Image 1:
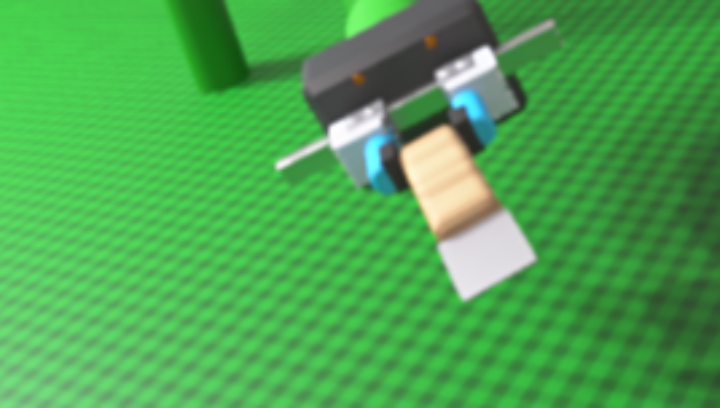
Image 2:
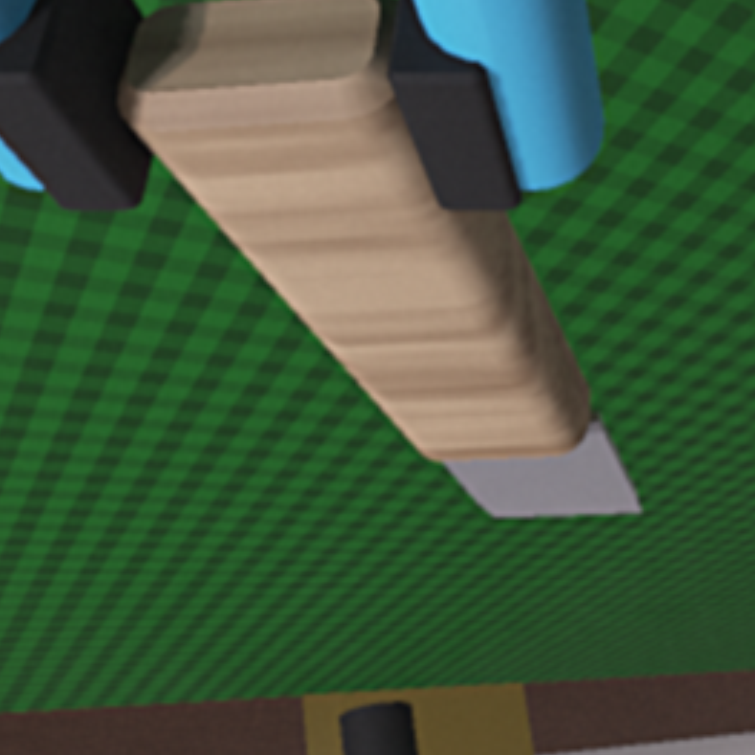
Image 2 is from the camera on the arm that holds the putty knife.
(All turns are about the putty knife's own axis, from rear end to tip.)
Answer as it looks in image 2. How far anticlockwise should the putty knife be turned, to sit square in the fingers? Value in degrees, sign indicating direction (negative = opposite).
0
